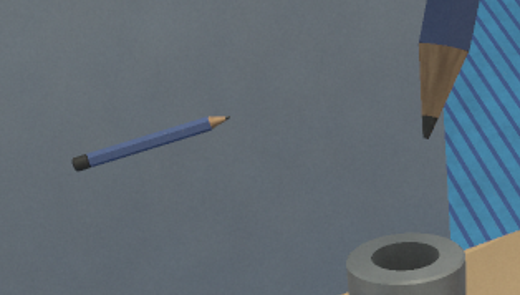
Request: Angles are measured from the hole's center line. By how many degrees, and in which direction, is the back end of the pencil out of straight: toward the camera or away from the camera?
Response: 18.8°, away from the camera
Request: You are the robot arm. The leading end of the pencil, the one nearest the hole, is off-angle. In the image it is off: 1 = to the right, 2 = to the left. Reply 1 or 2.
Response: 2
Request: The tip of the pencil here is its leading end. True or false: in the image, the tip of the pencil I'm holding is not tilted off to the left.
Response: False
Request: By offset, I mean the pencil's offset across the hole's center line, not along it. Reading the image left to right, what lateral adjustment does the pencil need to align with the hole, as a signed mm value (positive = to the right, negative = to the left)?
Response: -4 mm
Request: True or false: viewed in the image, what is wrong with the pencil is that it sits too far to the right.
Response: True
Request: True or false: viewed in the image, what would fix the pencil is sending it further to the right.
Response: False
